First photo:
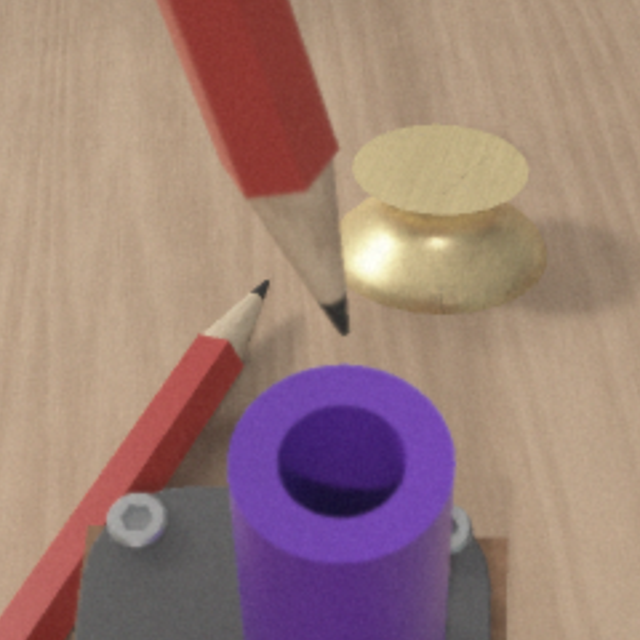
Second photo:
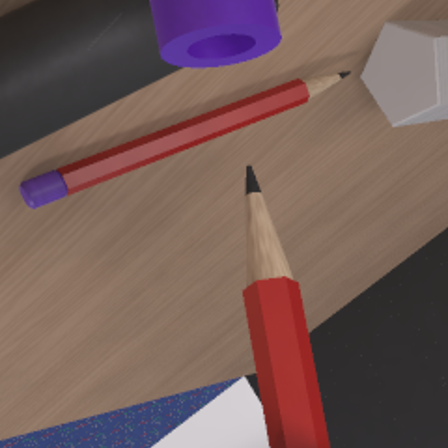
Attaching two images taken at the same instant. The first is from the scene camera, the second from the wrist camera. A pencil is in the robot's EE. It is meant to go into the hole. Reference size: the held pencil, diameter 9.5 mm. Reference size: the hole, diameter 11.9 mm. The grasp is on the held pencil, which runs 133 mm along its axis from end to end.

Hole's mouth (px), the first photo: (341, 460)
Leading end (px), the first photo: (344, 331)
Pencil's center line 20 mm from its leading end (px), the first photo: (286, 173)
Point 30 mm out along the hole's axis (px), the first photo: (338, 274)
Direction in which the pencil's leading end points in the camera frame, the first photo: [0.19, 0.66, 0.73]
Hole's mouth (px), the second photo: (221, 46)
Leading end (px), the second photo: (248, 166)
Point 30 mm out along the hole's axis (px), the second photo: (255, 218)
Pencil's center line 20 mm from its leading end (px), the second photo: (268, 275)
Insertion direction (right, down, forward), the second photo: [-0.19, -0.98, 0.00]
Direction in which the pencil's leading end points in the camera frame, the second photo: [-0.20, -0.95, 0.24]
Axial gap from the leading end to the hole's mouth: 21 mm
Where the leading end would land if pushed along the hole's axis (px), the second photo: (224, 46)
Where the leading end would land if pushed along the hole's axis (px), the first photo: (346, 457)

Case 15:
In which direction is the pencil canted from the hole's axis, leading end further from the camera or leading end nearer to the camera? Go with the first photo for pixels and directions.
Nearer

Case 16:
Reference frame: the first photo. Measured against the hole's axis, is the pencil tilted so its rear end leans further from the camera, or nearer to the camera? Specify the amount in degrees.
6° further

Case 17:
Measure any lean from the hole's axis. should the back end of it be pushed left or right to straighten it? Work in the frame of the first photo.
right

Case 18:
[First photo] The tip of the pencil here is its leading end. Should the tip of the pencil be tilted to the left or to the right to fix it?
The tip should be tilted to the left.

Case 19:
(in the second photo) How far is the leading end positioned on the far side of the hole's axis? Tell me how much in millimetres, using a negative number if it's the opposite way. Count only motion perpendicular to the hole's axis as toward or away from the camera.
0

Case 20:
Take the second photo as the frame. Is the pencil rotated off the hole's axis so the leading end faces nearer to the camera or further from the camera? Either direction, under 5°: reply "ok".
Further
